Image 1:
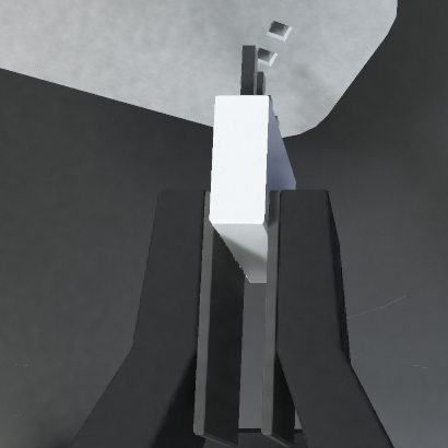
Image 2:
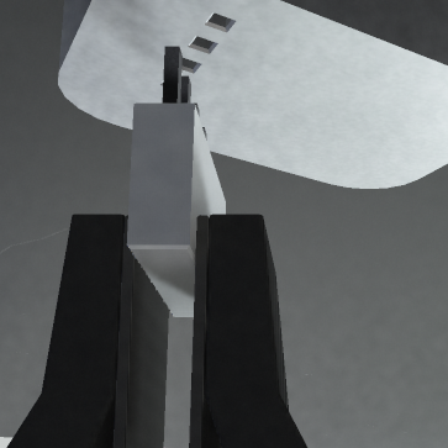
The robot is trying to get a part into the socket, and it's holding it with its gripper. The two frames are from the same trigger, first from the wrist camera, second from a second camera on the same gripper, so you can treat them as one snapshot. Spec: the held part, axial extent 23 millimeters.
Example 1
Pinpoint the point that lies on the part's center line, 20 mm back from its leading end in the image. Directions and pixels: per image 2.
(181, 260)

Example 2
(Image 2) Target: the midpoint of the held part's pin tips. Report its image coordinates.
(187, 93)

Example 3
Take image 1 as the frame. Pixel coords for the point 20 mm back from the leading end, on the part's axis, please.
(256, 233)

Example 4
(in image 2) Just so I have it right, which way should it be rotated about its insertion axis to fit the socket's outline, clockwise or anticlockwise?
Clockwise

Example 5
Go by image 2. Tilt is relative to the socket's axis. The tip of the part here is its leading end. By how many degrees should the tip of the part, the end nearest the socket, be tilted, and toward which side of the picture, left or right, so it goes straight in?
2° to the right

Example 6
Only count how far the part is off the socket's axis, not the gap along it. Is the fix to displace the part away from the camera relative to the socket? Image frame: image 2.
No

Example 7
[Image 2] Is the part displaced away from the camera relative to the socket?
Yes

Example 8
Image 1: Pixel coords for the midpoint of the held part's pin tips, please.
(262, 86)

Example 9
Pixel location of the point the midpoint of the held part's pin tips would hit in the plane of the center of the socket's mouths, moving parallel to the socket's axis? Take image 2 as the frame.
(189, 61)

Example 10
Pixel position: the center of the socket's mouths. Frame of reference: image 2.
(194, 55)

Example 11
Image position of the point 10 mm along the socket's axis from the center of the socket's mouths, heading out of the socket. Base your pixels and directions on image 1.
(257, 134)

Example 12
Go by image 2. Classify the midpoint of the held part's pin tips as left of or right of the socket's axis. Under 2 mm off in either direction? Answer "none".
none

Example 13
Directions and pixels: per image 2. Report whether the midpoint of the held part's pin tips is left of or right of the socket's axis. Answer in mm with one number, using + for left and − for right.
0.5

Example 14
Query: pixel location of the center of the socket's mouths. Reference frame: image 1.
(258, 69)

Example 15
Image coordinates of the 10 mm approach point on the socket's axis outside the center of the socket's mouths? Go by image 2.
(189, 141)

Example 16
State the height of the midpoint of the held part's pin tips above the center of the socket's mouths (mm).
3.8 mm

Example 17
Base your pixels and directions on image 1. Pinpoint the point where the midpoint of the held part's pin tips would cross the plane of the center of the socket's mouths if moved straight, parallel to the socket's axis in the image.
(262, 61)

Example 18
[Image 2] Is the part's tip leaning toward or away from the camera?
It's leaning away from the camera.

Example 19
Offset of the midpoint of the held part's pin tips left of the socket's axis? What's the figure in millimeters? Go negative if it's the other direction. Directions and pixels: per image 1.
-0.6

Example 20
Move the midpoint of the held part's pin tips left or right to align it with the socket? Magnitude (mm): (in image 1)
Left, 0.6 mm
